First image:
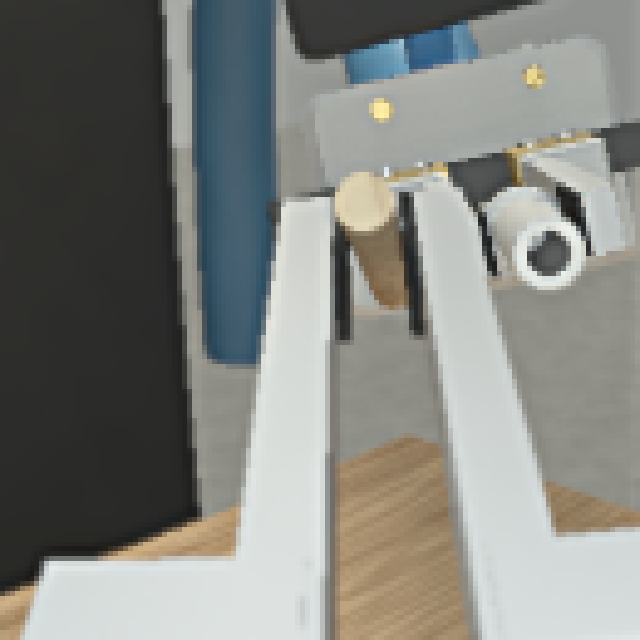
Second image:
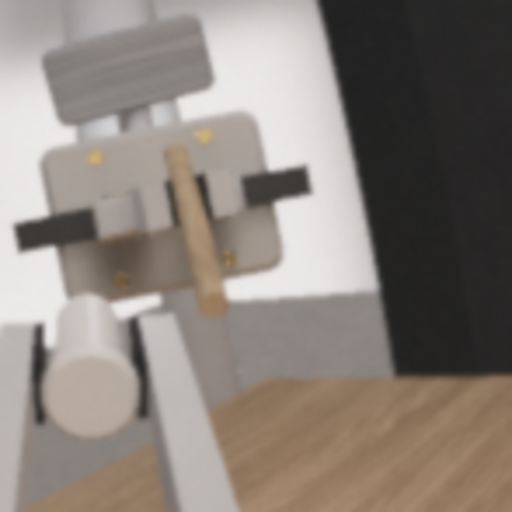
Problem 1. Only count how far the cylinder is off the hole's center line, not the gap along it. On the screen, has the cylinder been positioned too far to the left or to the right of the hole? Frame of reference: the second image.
It has been positioned too far to the right.
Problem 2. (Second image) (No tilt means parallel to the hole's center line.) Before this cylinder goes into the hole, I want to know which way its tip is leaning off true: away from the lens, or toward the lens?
Away from the lens
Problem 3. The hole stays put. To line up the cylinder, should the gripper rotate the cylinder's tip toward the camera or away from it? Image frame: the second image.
Rotate the tip 17° toward the camera.
